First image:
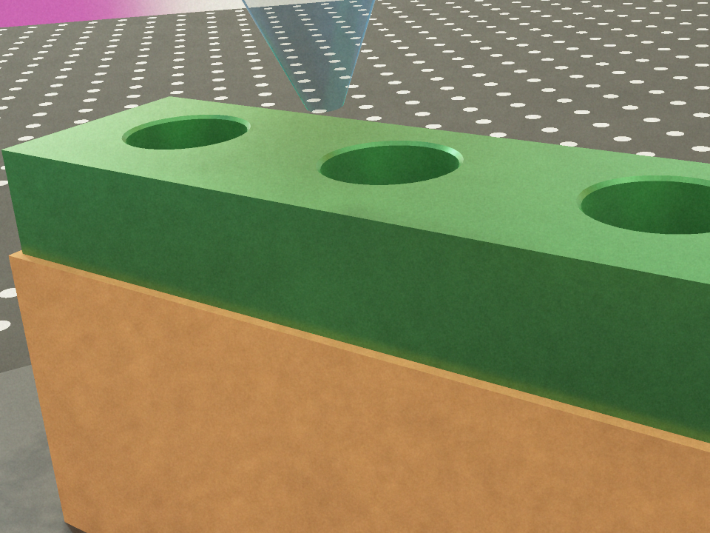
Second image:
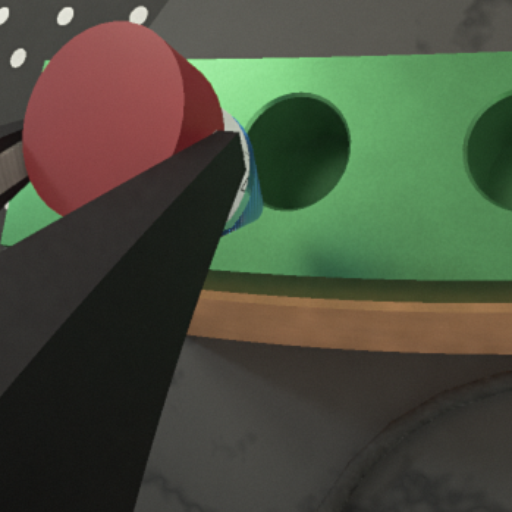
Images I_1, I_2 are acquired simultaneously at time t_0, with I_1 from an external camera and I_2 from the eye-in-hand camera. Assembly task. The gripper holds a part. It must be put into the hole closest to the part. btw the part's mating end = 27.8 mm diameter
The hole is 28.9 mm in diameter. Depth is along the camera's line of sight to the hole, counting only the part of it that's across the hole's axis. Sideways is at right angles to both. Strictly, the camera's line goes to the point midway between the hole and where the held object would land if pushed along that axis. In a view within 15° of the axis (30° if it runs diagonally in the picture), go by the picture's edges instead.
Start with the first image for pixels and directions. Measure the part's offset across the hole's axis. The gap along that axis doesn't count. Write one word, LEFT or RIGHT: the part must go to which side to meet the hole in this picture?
RIGHT
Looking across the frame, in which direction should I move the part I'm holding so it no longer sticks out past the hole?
To the right.
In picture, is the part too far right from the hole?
No
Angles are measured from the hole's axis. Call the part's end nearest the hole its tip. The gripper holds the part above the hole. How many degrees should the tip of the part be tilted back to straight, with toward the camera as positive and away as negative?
+4°
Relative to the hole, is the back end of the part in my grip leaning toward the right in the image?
No
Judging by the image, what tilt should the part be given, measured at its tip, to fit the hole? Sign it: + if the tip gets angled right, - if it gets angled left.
-3°
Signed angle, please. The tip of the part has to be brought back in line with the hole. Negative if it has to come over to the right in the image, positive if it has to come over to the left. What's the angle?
3°
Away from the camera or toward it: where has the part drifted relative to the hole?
Toward it
